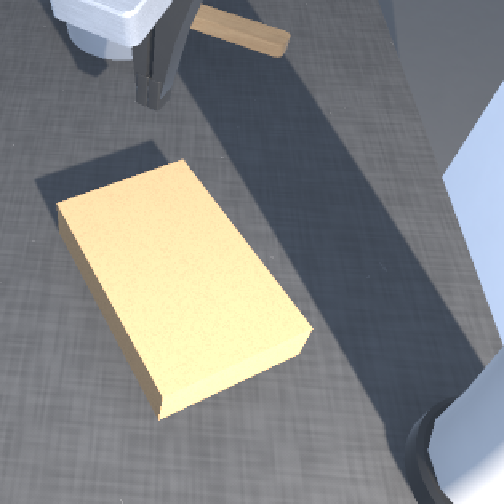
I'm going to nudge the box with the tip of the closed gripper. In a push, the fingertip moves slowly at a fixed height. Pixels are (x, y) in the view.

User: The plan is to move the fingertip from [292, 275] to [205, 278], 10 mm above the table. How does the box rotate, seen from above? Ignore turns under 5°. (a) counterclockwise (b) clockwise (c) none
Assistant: c
